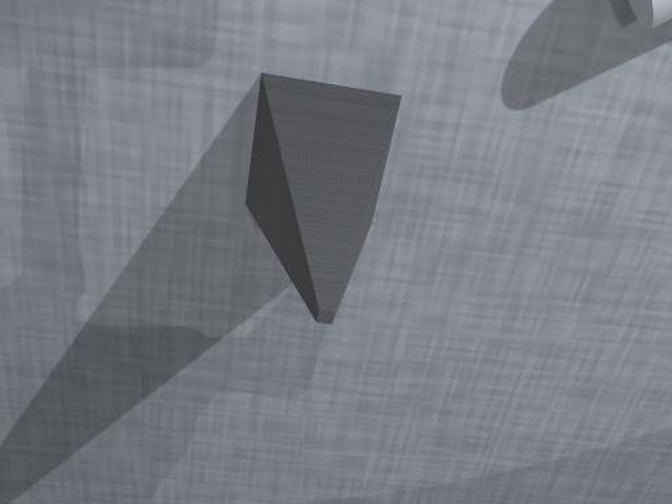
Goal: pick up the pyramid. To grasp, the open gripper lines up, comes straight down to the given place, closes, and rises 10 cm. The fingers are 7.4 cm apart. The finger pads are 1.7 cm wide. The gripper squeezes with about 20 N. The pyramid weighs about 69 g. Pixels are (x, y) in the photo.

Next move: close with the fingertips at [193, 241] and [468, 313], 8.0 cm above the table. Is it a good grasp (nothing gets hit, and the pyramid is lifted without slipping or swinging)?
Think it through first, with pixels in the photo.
Way in: clear.
The fingers overlap it by 2.1 cm from their tips.
Width at the pads: 1.3 cm
Once gripped, the pads press on it about 10° from head-on.
Weight: about 69 g
Center of mass: [321, 185], 0.0 cm horizontally from the middle of where it's gripped
The pads can hold that.
Answer: Yes
